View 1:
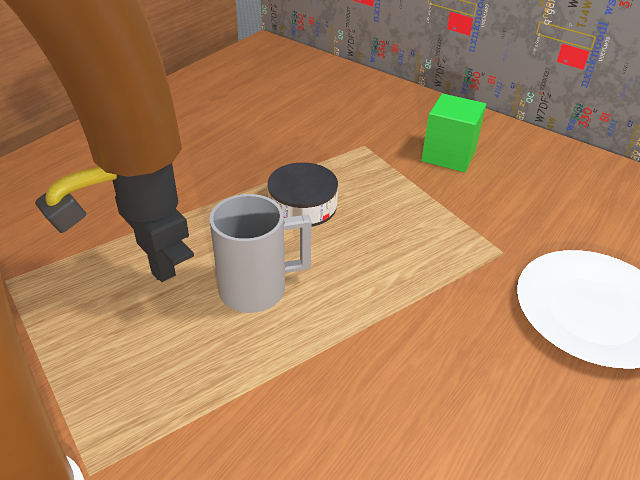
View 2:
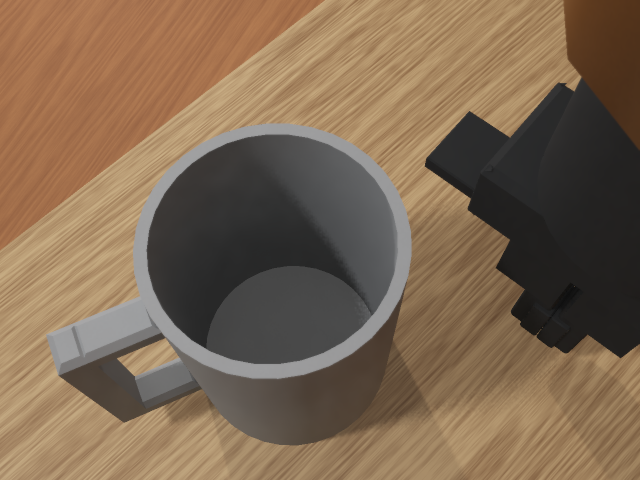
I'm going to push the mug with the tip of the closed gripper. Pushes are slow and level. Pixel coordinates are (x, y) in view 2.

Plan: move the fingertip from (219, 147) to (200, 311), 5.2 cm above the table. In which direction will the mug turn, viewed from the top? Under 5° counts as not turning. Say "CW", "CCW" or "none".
CCW
